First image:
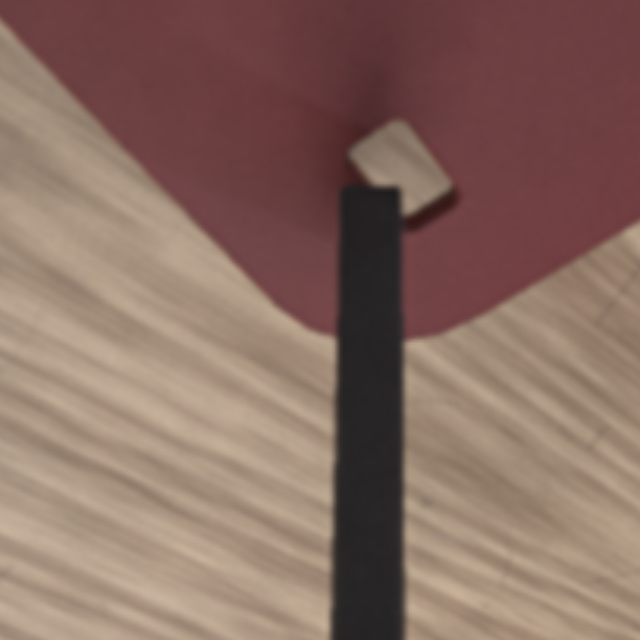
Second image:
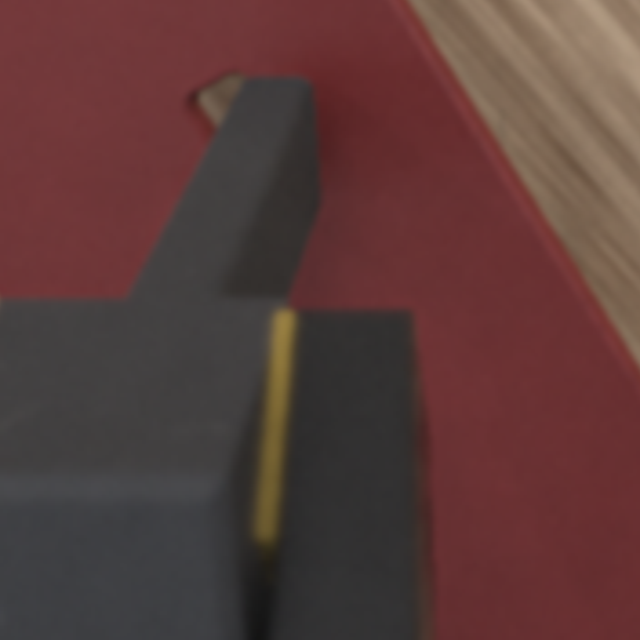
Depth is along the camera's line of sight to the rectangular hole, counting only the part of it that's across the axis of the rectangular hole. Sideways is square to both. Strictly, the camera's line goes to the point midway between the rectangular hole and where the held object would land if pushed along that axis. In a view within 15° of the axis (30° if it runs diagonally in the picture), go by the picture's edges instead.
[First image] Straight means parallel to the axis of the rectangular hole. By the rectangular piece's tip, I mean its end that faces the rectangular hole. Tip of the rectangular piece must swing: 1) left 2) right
1
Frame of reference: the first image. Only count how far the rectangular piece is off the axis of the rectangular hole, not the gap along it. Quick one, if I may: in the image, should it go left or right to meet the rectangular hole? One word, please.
right
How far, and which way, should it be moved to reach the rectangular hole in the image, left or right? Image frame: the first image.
5 mm right
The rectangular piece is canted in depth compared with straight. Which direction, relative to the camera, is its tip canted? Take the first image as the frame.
Toward the camera
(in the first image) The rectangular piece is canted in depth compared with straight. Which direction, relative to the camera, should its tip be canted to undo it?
Away from the camera
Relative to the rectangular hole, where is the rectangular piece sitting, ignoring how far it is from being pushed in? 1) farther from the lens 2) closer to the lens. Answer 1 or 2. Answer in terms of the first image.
1
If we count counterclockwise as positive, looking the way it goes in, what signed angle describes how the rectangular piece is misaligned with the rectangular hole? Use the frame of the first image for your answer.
-31°
